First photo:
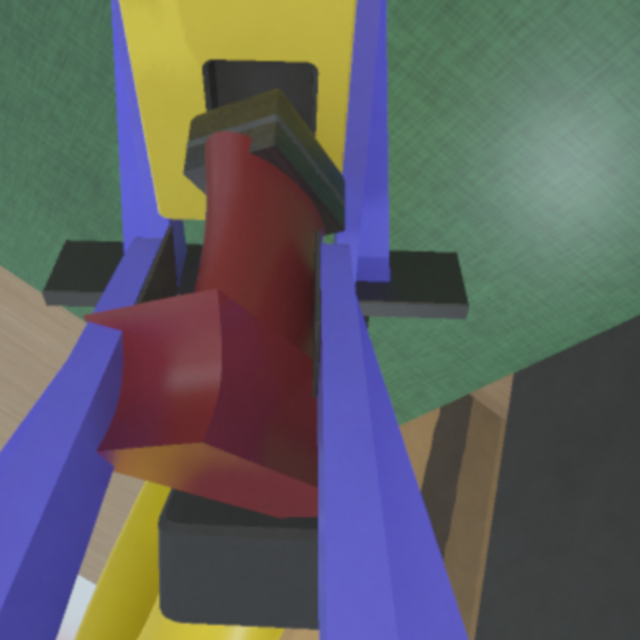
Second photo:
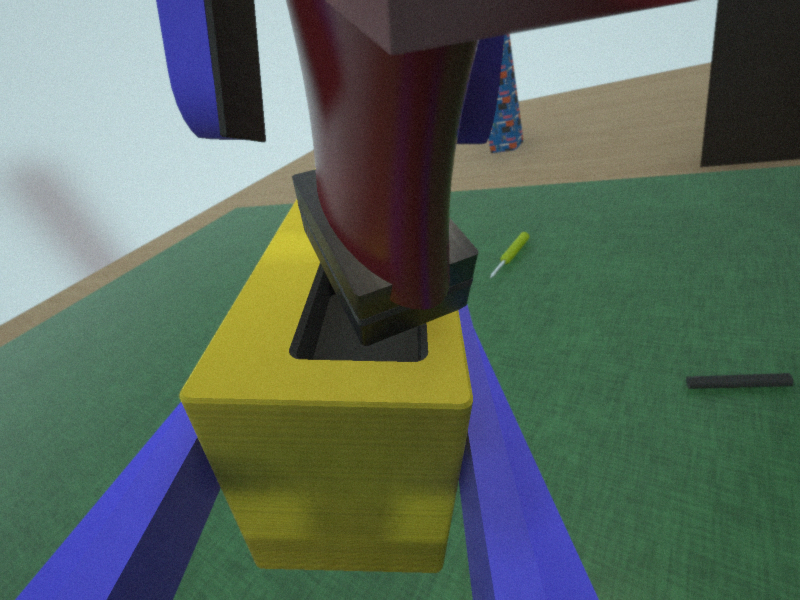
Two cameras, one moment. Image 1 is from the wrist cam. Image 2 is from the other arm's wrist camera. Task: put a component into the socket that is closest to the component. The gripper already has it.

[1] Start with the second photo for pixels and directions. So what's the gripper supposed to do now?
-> Tilt the component's back end 15 degrees away from the camera, pivoting on its leading end. Twist it 27 degrees clockwise, as seen from its back end. Move the component 2.6 mm left and 0.9 mm toward the camera. Then slide it straight in.
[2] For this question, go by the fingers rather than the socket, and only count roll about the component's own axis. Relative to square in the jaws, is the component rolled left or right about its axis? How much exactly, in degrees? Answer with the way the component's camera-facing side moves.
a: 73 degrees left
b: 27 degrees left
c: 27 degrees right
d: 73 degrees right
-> c
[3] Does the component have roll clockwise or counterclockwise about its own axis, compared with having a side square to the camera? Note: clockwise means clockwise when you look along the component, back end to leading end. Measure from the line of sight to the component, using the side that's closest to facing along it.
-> Counterclockwise
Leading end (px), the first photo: (272, 147)
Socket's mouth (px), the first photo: (262, 134)
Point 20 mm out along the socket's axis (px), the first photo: (254, 199)
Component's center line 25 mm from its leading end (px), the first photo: (265, 260)
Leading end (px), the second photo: (379, 269)
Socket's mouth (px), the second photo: (366, 298)
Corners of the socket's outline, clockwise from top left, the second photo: (326, 256), (418, 258), (422, 357), (293, 354)
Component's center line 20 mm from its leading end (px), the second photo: (375, 170)
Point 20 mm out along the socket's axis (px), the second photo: (361, 194)
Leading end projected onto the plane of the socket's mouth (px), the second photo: (380, 295)
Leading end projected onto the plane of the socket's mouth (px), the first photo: (274, 130)
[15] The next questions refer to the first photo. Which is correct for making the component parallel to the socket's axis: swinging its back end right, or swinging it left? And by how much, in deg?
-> 1 degree left
